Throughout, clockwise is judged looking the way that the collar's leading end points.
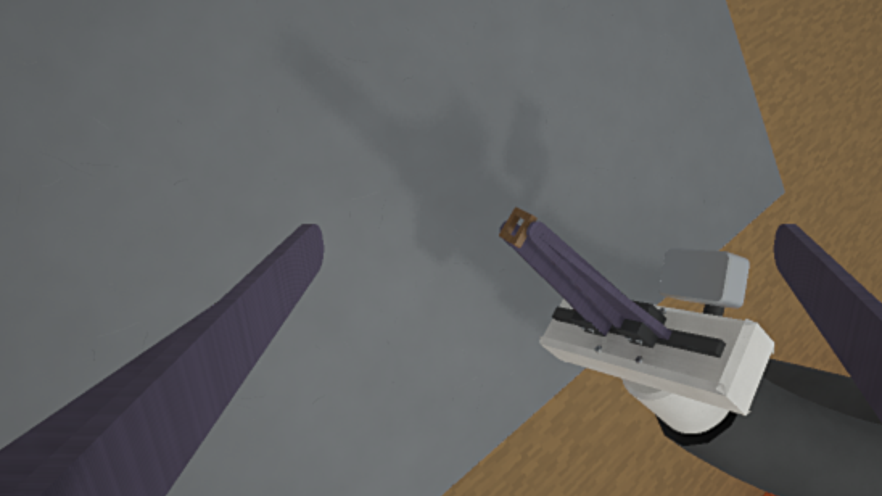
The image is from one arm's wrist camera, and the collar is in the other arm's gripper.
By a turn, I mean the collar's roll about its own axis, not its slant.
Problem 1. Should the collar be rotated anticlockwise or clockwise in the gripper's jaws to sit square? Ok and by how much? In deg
15° clockwise
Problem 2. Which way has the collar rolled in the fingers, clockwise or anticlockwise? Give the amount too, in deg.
15° anticlockwise
